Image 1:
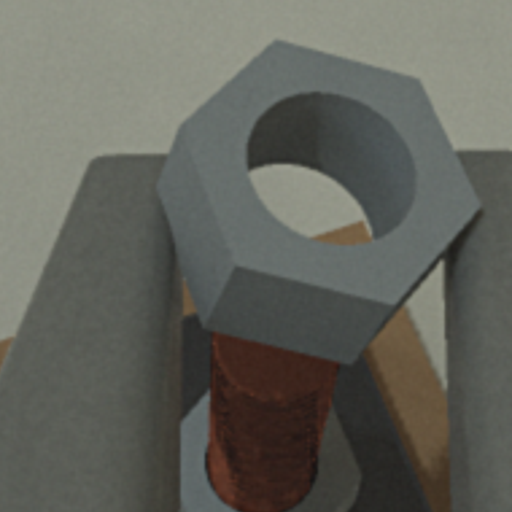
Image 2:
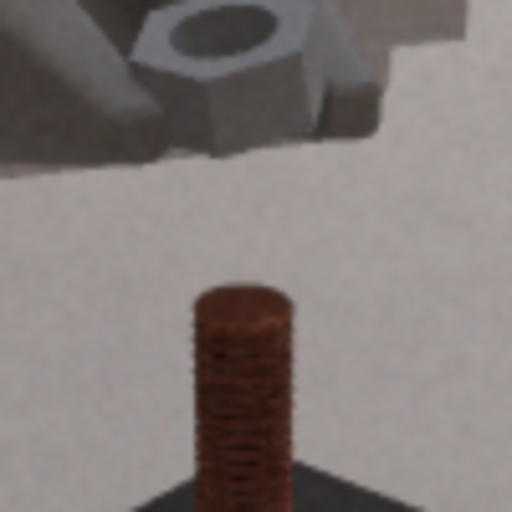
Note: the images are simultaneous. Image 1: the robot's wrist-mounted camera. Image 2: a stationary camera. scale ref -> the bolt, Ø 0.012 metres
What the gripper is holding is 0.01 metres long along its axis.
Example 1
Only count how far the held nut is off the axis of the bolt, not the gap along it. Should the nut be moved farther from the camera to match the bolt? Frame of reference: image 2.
No
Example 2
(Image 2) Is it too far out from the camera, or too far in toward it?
Too far out from the camera, 1.0 mm.
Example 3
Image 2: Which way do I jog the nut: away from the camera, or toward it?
toward
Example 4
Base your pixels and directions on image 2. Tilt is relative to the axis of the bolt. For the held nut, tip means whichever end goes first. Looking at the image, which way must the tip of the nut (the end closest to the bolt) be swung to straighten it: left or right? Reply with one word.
left
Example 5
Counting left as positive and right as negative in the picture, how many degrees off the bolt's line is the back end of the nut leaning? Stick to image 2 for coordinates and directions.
9°
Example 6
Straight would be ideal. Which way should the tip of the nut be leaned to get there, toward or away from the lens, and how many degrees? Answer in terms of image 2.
Toward the lens, 8°
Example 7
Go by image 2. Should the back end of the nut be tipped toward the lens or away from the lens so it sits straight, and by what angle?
Away from the lens, 8°
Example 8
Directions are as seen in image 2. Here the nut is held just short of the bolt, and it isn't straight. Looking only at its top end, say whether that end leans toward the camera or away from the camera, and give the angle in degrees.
Toward the camera, 8°
